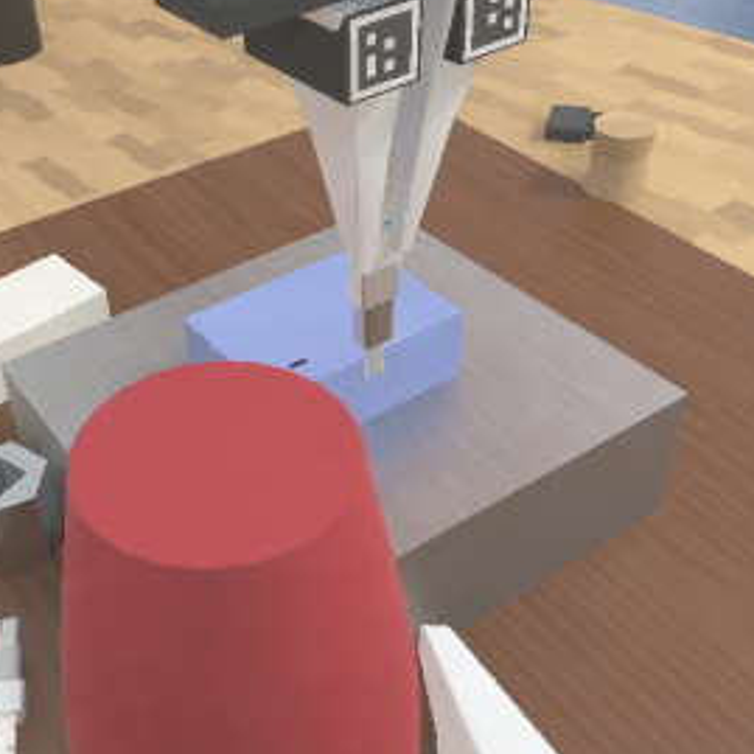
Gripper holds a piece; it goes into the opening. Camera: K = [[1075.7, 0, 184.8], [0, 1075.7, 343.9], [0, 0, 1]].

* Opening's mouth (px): (297, 363)
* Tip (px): (372, 373)
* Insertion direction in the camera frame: [0.10, 0.79, 0.60]
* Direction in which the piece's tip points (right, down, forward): [0.10, 0.79, 0.60]
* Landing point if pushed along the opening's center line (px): (372, 406)
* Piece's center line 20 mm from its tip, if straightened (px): (373, 307)
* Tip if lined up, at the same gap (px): (296, 331)
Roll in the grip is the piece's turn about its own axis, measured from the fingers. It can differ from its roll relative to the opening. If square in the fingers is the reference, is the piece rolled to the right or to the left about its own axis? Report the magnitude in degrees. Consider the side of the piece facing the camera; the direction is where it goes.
Unclear from this view: probably between 14 deg left and 40 deg right. I'd look again from closer, or from another side.
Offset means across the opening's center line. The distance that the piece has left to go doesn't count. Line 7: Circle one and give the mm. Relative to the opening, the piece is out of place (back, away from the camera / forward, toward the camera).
Forward, toward the camera, 17.9 mm
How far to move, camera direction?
17.9 mm away from the camera.
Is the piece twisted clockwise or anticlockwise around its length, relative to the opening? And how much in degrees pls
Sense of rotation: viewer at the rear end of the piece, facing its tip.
Unclear from this view: probably between 21 deg clockwise and 33 deg anticlockwise. A closer look or another angle would help.
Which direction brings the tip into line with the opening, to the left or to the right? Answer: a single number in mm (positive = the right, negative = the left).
-19.1
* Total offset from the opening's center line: 26.2 mm
